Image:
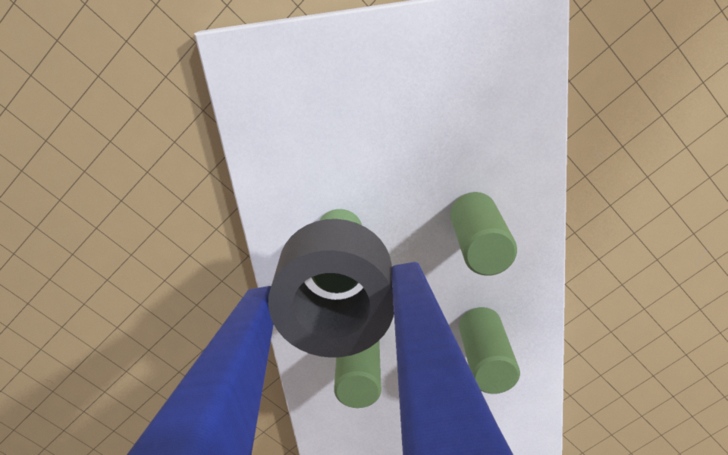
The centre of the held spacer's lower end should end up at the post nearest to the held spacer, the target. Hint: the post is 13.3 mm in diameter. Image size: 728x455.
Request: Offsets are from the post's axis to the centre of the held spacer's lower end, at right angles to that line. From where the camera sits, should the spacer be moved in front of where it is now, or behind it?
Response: behind
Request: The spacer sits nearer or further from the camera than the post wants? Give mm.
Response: Nearer, 0.8 mm.
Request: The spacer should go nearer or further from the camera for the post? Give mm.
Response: Further, 0.8 mm.
